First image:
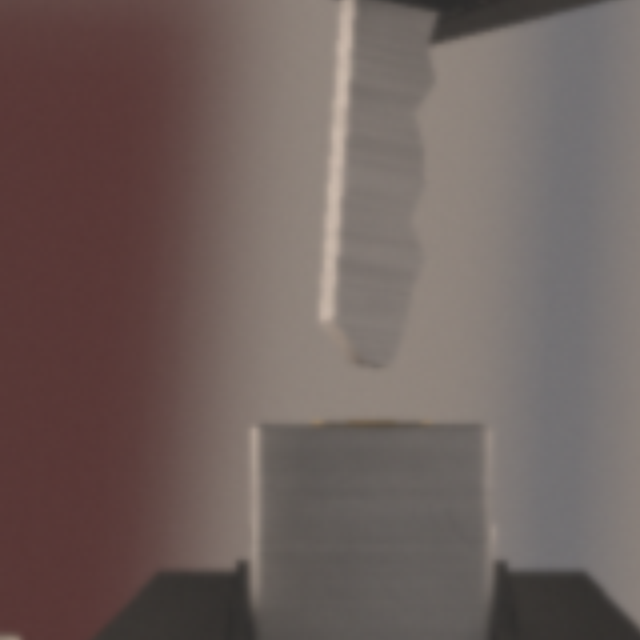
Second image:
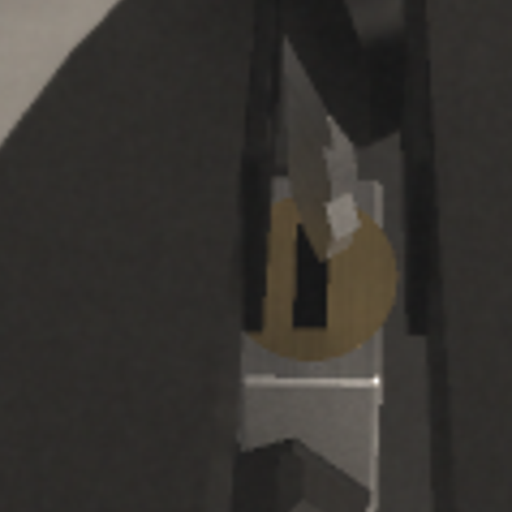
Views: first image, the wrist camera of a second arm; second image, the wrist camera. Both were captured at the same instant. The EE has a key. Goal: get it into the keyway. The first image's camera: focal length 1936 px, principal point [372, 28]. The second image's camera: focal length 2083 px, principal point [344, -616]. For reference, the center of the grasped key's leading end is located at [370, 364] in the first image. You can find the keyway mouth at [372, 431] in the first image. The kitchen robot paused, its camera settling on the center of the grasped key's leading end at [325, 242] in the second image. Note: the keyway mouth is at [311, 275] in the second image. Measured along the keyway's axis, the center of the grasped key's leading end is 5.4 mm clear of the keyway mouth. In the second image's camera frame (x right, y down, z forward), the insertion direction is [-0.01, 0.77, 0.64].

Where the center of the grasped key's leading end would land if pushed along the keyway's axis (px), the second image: [325, 274]
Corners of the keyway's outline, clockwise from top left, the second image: [296, 224], [329, 225], [327, 329], [292, 328]

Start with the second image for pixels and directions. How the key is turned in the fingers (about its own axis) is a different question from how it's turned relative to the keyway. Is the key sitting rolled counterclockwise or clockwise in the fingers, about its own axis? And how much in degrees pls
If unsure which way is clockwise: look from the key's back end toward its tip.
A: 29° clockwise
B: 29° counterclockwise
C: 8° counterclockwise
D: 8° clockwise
B

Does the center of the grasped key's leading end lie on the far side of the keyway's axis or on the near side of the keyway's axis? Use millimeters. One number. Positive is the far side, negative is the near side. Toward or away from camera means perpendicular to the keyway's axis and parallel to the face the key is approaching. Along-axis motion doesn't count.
0.1

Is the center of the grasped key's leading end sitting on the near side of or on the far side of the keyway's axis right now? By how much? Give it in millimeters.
Far side, 0.1 mm
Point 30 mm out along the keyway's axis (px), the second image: [310, 76]

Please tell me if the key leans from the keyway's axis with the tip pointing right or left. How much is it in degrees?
Right, 1°
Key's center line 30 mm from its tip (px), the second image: [322, 56]
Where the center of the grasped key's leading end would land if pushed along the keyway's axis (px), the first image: [370, 433]
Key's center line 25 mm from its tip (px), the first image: [389, 62]

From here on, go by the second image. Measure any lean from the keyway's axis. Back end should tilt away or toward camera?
away

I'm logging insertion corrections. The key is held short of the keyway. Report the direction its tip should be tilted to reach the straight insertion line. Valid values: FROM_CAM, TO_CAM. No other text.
TO_CAM

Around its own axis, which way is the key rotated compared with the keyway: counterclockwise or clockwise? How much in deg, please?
Counterclockwise, 29°
